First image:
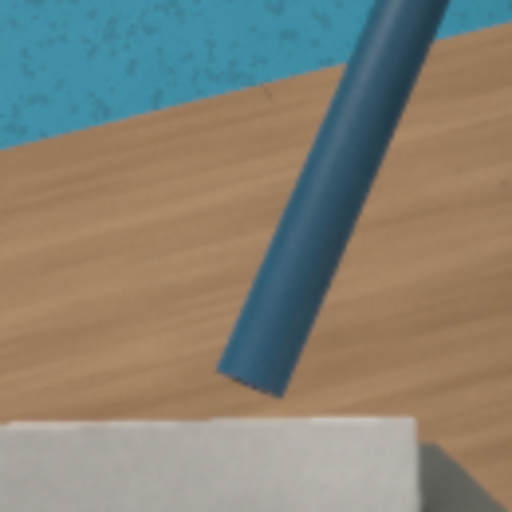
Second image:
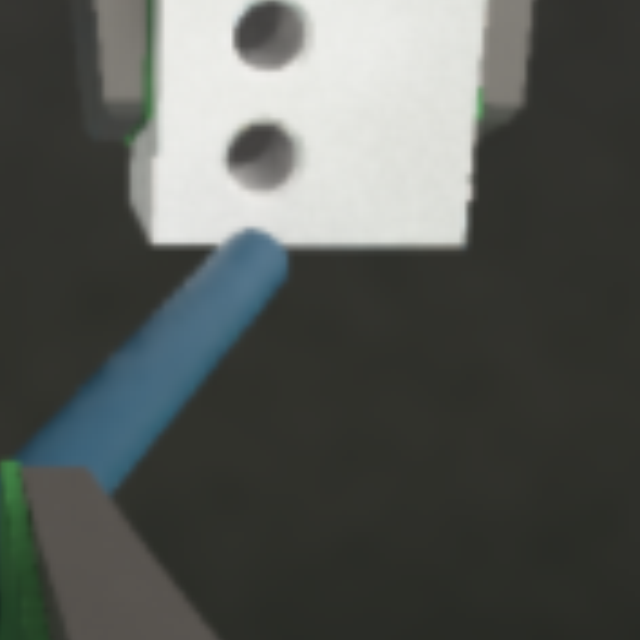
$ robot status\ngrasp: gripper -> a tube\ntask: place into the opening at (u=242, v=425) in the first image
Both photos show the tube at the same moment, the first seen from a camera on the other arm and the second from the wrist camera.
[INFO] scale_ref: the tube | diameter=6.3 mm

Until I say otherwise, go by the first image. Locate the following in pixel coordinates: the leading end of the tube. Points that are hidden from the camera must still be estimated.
[248, 385]

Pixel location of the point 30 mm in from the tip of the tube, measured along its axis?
[379, 76]

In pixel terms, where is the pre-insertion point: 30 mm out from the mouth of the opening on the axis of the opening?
[233, 61]

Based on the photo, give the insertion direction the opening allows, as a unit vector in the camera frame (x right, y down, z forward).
[0.02, 0.99, -0.12]

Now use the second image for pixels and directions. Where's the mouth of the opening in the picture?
[262, 160]

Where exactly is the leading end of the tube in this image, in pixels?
[253, 262]

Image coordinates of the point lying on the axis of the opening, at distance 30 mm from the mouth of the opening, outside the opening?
[340, 253]

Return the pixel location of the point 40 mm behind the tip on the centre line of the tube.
[121, 409]

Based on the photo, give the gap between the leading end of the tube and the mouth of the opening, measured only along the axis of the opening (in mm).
4 mm

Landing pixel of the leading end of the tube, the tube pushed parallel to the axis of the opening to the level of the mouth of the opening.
[246, 250]

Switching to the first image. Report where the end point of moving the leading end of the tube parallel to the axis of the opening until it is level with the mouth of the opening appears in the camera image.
[249, 426]

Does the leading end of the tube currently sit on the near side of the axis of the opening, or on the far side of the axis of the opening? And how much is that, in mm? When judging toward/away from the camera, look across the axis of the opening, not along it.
far side, 9 mm

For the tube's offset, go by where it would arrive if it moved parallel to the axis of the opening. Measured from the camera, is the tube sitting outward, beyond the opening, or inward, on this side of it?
Outward

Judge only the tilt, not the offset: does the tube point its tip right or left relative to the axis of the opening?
left

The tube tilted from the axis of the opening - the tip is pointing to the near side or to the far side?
near side

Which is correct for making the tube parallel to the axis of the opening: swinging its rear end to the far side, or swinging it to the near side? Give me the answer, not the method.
near side

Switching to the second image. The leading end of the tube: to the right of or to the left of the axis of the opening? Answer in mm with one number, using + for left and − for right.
1

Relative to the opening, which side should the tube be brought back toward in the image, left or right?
Right
